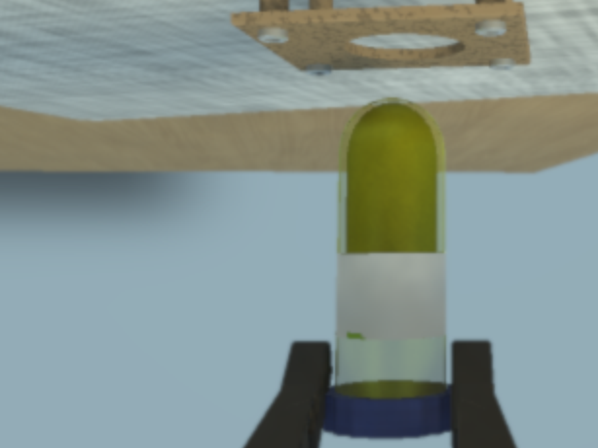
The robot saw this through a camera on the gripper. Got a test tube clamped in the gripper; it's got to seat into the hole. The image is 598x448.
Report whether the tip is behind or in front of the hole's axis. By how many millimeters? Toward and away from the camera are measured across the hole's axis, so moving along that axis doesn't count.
In front, 2.1 mm

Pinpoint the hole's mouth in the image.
[404, 47]

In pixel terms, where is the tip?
[392, 99]

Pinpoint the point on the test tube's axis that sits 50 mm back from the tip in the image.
[390, 401]

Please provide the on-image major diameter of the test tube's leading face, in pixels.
21 px

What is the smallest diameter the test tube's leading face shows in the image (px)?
3 px

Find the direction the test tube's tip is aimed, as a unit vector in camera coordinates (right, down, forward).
[-0.01, -0.97, 0.22]

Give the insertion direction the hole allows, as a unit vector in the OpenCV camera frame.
[-0.01, -0.97, 0.22]

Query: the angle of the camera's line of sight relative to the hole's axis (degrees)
78°

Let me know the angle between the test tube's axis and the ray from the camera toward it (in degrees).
81°

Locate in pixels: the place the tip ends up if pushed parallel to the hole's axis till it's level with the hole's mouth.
[392, 45]
